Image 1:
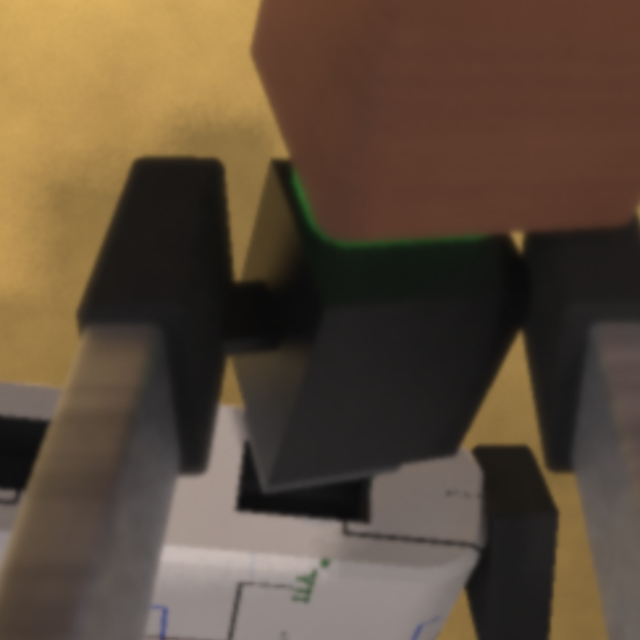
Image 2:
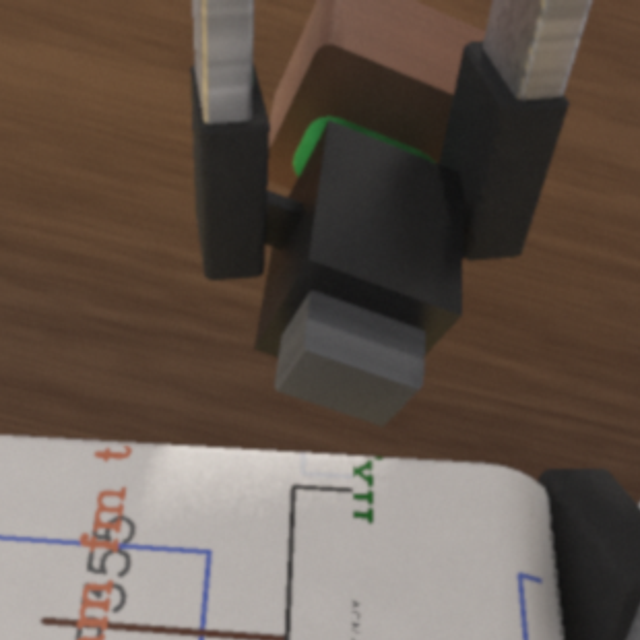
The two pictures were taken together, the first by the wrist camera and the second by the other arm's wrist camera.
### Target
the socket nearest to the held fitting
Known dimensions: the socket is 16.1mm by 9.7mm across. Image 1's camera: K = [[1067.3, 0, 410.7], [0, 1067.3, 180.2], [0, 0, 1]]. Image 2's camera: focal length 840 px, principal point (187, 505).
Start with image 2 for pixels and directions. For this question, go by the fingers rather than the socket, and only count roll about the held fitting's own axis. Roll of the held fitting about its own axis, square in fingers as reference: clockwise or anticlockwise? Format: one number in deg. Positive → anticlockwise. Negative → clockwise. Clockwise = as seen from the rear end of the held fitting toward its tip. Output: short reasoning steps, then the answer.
Across its tip, its midline runs from (290, 371) to (400, 408)
Square in the fingers, that would run from (286, 383) to (407, 397)
So it's rolled about 19° anticlockwise
So: 19
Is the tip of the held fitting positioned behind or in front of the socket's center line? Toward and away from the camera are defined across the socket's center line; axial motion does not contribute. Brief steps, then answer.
Image 2: tip at (346, 390), socket at (340, 496)
Image 1: tip at (319, 447), socket at (305, 481)
Let g be the gap along the axis, d the offset away from image 2's camera, and s the offset to the right in image 2
s ≈ 0.5 mm
In image 2 it looks 13.1 mm out along the axis: 0.89 g - 0.46 d = 13.1
In image 1 it looks 3.8 mm out along the axis: 0.51 g + 0.86 d + 0.03 s = 3.8
Solving: g = 13.0 mm, d = -3.3 mm
So: in front
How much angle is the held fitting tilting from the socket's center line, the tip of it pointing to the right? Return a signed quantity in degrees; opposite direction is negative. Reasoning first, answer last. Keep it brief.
Tip at (346, 390)
50 mm back along its center line: (372, 130)
If it were straight, that would be at (349, 113)
The difference has a component of 24.0 px to the right
At about 6.77 px/mm, that's 24.0 / 6.77 = 3.5 mm
Its rear end leans asin(3.5 / 50) = 4° that way, so its tip points to the left
So: -4
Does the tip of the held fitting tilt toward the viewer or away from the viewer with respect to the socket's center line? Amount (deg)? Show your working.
Tip at (346, 390)
50 mm back along its center line: (372, 130)
If it were straight, that would be at (349, 113)
The difference has a component of 18.1 px away from the viewer
At about 5.64 px/mm, that's 18.1 / 5.64 = 3.2 mm
Its rear end leans asin(3.2 / 50) = 4° that way, so its tip points toward the viewer
So: toward, 4 degrees
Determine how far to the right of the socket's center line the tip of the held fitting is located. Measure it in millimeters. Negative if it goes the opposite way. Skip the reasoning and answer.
0.5
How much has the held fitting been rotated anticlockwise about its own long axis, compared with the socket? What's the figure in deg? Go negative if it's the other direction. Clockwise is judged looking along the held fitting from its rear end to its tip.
19
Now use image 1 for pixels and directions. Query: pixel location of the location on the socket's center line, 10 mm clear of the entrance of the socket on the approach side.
(316, 436)
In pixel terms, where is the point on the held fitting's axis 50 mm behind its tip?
(452, 93)
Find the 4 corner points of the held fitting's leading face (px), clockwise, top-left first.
(245, 423), (369, 406), (394, 472), (264, 493)
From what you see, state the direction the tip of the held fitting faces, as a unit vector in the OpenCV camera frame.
[-0.27, 0.73, 0.62]
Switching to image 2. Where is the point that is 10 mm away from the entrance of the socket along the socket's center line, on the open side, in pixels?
(341, 425)
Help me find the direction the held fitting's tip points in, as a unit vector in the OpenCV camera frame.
[-0.17, 0.86, -0.48]
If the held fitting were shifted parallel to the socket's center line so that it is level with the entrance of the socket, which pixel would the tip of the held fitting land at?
(345, 483)
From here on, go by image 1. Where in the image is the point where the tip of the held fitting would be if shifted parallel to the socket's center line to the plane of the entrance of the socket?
(305, 506)
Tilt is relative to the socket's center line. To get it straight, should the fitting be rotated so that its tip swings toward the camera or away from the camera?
Away from the camera
